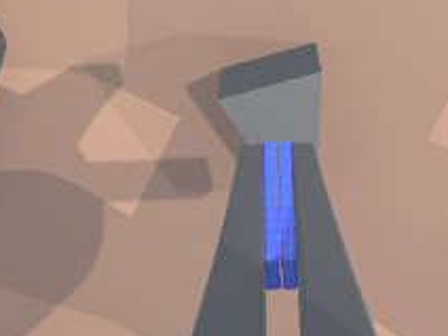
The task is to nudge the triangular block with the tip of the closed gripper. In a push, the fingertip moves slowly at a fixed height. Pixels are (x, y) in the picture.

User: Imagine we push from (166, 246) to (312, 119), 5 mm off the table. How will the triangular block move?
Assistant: It slides, and turns counterclockwise by about 50° (seen from above).
